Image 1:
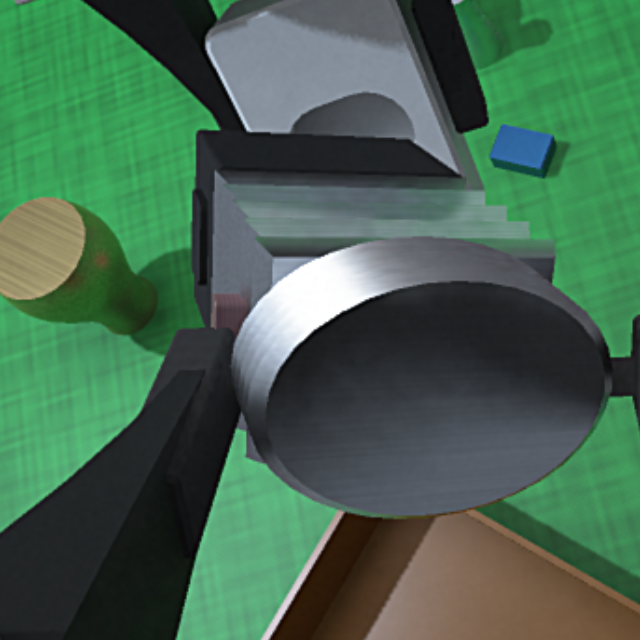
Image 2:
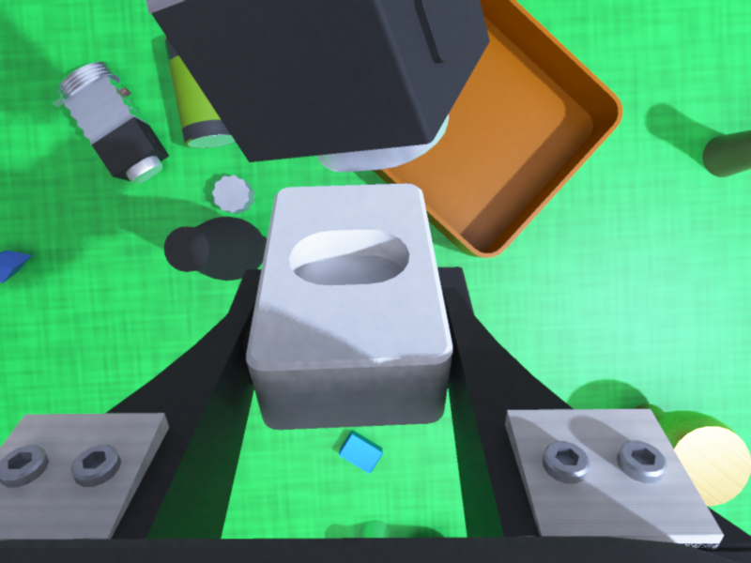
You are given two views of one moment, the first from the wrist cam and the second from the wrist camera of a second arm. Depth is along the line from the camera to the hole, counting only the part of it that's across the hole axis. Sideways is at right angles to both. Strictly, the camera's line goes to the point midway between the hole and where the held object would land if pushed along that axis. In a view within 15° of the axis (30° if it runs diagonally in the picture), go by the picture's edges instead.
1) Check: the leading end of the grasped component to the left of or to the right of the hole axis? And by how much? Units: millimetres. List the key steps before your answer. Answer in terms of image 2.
Tip at (382, 140), hole at (349, 255)
Gap along the axis ≈ 23.2 mm
Pushed straight in, it lands at (383, 259)
Its miss has a component of 33.4 px right
Scale that way ≈ 5.56 px/mm
Offset = 33.4 / 5.56 = 6.0 mm
Answer: 6.0 mm right

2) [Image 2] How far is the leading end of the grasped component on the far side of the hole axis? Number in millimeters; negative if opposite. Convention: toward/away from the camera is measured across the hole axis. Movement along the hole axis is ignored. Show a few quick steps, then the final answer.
Image 2: tip at (382, 140), hole at (349, 255)
Image 1: tip at (295, 206), hole at (351, 143)
Let g be the gap along the axis, d the offset away from image 2's camera, and s the offset to the right in image 2
s ≈ 6.0 mm
In image 2 it looks 17.0 mm out along the axis: 0.77 g + 0.63 d - 0.03 s = 17.0
In image 1 it looks -5.5 mm across the axis (right is positive): 0.61 d - 0.79 s = -5.5
Solving: g = 23.3 mm, d = -1.2 mm
Answer: -1.2

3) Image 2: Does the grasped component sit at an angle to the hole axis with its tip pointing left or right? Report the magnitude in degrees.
22 degrees right

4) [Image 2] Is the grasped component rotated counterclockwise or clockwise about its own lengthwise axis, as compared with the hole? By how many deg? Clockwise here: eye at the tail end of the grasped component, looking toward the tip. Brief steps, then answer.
Across its tip, its midline runs from (330, 146) to (443, 133)
Matched to the hole, that would run from (322, 164) to (446, 114)
So it's rolled about 28° clockwise
Answer: 28 degrees clockwise

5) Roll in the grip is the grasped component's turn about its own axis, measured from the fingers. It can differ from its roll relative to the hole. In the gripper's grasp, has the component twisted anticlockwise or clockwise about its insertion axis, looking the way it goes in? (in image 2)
Clockwise

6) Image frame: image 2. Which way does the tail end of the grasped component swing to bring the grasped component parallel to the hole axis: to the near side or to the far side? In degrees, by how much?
1 degree to the far side
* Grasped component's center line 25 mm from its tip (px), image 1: (334, 257)
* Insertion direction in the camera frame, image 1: [-0.01, -0.52, 0.85]
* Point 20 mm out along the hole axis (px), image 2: (344, 156)
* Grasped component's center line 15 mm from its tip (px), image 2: (340, 45)
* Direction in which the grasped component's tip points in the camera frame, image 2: [0.38, 0.67, 0.64]
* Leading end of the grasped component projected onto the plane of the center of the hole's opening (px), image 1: (315, 148)

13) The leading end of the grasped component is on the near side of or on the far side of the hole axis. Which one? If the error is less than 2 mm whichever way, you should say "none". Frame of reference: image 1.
Far side

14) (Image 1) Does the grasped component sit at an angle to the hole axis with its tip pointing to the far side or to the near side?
Far side
